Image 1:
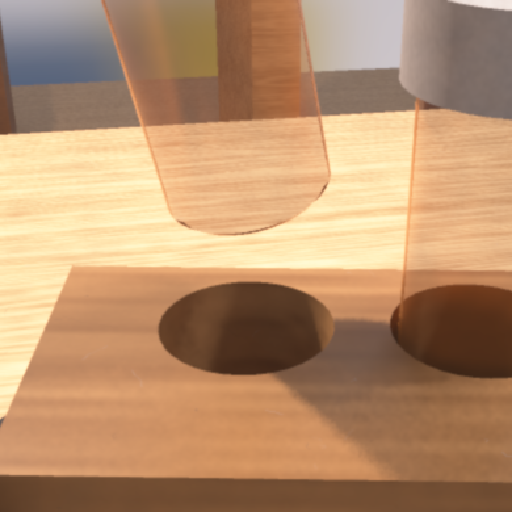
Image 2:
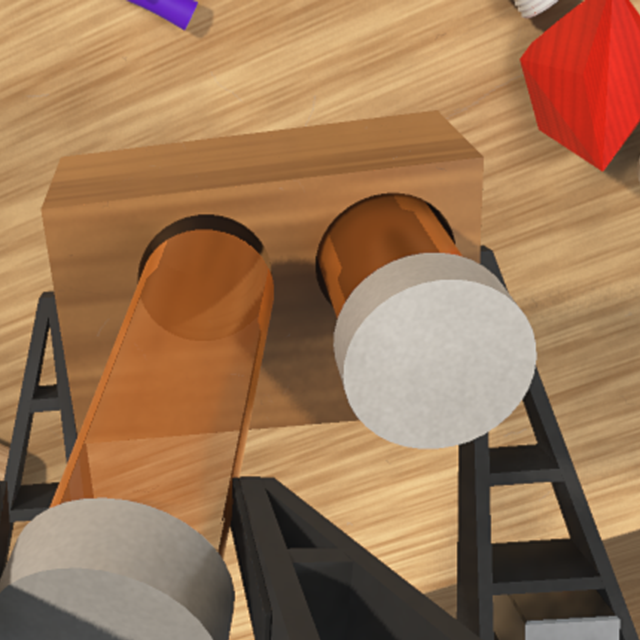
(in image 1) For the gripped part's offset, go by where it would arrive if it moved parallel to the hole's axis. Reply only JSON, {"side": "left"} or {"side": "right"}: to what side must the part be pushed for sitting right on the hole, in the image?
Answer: {"side": "left"}
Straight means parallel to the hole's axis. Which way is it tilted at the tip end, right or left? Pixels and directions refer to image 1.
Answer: right
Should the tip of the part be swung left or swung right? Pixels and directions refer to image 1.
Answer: It should be swung left.
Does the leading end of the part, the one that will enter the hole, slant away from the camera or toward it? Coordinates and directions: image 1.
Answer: away
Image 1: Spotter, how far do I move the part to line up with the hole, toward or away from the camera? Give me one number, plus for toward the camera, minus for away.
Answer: +5 mm
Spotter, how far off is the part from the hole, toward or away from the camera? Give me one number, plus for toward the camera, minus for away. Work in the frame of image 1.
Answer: -5 mm
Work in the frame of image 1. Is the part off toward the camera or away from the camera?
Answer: away from the camera
